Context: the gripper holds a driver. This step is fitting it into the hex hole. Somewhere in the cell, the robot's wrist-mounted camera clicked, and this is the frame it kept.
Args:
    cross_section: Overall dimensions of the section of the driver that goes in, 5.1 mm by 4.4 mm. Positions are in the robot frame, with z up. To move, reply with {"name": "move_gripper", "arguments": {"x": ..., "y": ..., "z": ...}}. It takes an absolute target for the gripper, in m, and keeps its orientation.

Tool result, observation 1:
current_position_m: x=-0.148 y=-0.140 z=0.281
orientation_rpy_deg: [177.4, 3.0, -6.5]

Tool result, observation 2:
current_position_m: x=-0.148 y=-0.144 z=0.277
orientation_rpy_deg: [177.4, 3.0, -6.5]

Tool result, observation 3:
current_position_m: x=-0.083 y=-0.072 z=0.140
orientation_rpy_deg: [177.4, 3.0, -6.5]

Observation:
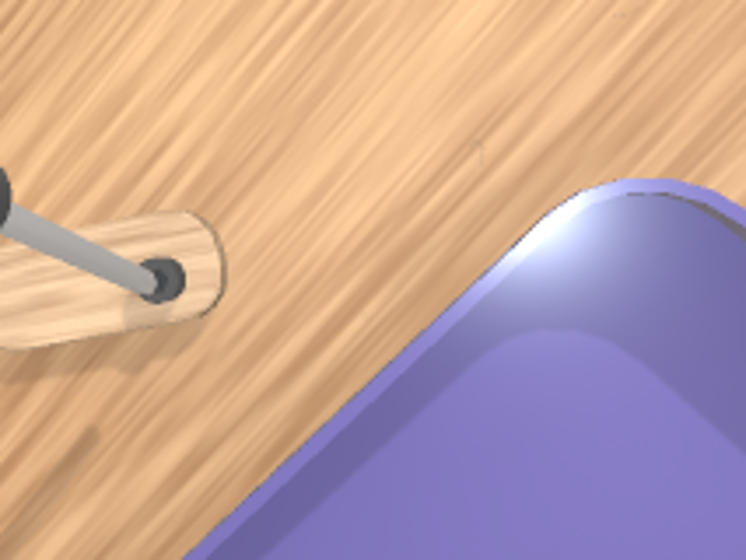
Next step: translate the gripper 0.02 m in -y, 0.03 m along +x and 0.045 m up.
{"name": "move_gripper", "arguments": {"x": -0.053, "y": -0.092, "z": 0.185}}
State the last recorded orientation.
[177.4, 3.0, -6.5]
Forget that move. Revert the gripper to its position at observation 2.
{"name": "move_gripper", "arguments": {"x": -0.148, "y": -0.144, "z": 0.277}}
